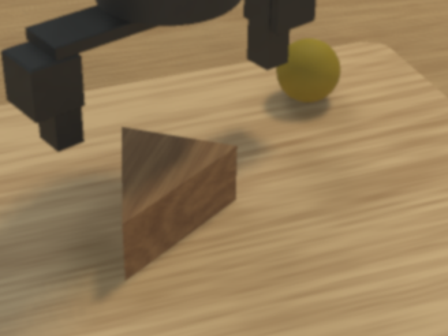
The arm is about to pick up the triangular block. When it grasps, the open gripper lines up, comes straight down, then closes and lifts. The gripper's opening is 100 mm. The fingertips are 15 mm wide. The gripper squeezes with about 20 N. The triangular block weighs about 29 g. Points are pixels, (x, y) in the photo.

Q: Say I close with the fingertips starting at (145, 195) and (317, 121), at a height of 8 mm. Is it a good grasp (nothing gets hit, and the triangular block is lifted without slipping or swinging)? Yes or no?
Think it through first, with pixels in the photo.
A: Way in: a finger hits the triangular block at (121, 155).
Answer: No
